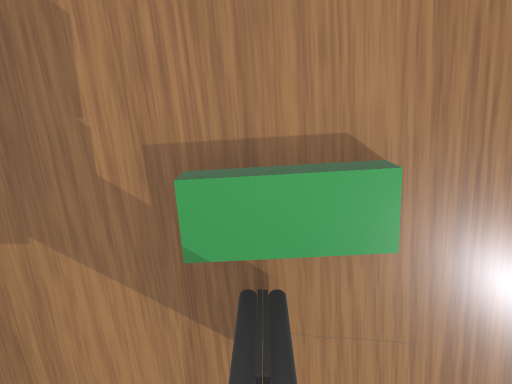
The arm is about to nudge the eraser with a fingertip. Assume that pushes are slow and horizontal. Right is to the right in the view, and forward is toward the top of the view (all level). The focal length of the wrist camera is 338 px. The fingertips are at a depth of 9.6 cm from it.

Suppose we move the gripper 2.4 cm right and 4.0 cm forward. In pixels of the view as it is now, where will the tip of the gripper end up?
(357, 190)

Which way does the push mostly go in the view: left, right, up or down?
up

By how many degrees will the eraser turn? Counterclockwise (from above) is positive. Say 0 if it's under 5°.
34
